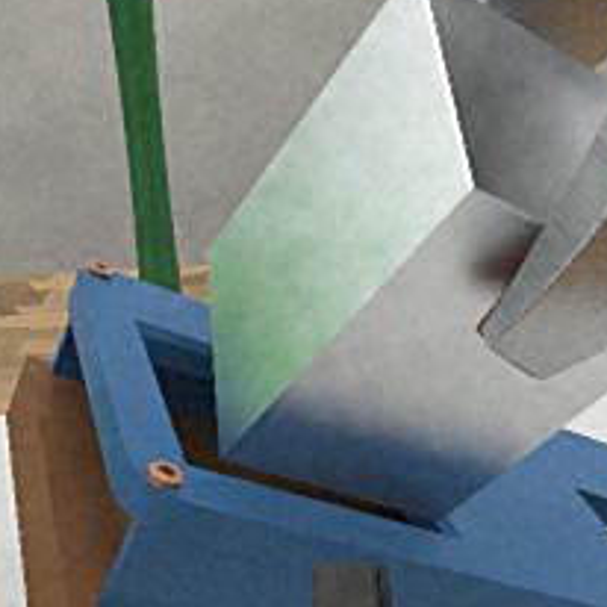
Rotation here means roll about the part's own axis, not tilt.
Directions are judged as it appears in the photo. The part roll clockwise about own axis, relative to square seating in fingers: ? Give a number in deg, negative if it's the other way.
-11

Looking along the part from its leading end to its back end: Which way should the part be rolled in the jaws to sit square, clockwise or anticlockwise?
anticlockwise

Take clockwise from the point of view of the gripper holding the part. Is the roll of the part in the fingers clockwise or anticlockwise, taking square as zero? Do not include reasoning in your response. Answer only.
anticlockwise
